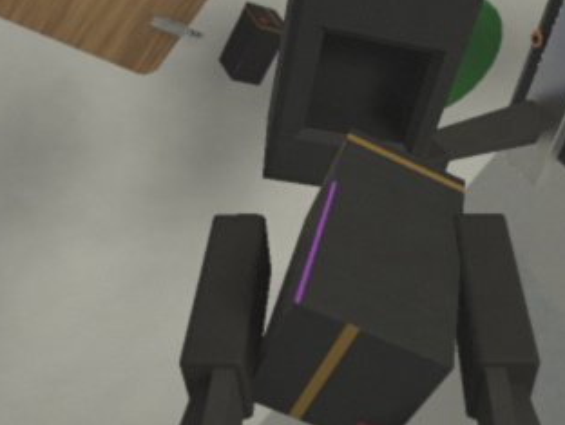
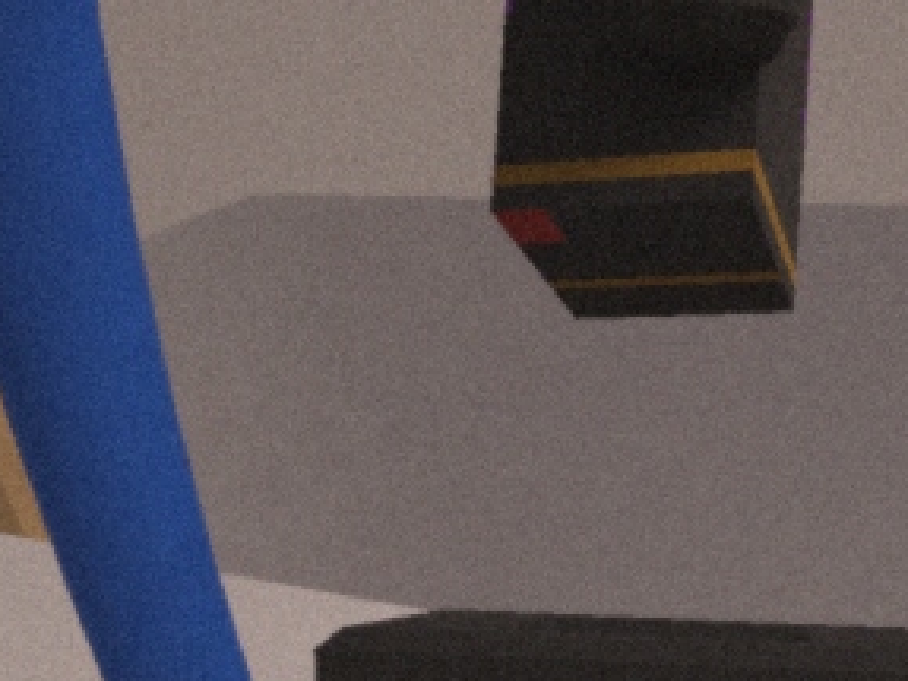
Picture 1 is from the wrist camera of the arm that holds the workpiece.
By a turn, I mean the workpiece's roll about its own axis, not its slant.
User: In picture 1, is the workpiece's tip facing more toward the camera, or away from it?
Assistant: Away
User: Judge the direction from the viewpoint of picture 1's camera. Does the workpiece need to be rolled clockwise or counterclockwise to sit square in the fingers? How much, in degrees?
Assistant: Counterclockwise, 24 deg
